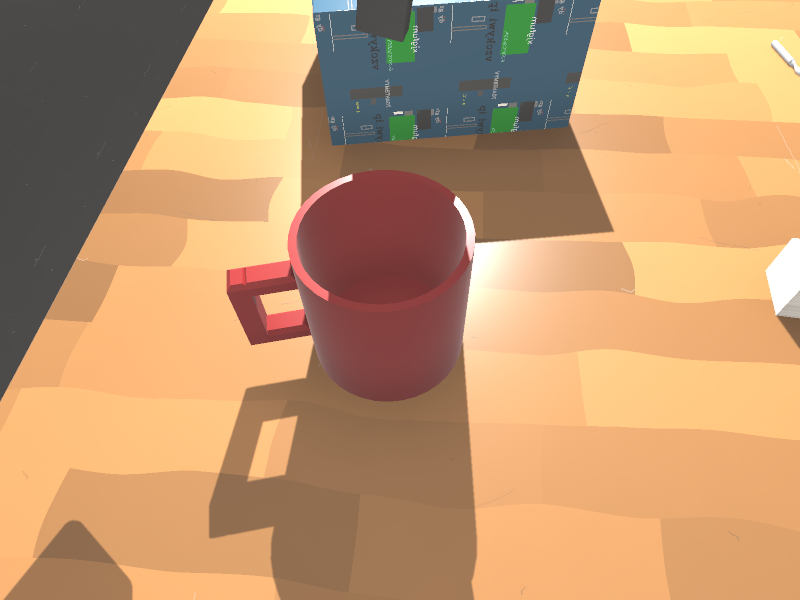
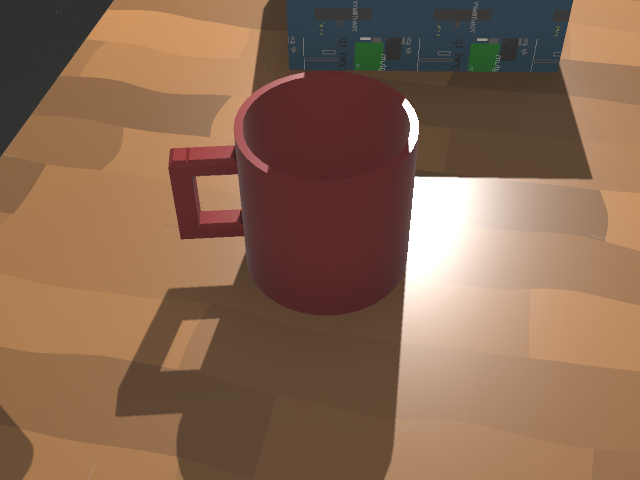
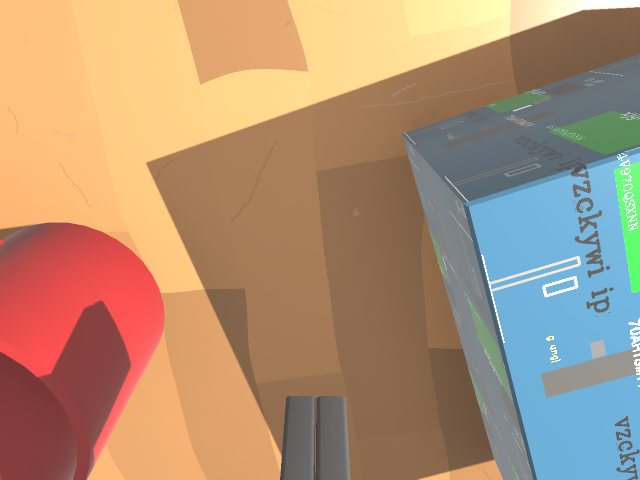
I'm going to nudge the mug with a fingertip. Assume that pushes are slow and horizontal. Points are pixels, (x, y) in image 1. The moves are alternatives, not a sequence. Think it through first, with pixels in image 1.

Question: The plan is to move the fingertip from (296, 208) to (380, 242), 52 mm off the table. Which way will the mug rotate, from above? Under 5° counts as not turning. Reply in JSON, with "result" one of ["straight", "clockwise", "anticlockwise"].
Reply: Center of mass: (373, 299)
Looking along the push, its line passes 17 mm left of the center of mass.
Pushing on the left turns it clockwise.
Answer: {"result": "clockwise"}

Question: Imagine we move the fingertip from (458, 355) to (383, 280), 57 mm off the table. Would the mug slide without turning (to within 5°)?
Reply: Center of mass: (373, 299)
The line of the push goes through the center of mass.
That leaves almost no lever to turn it.
Answer: Yes.
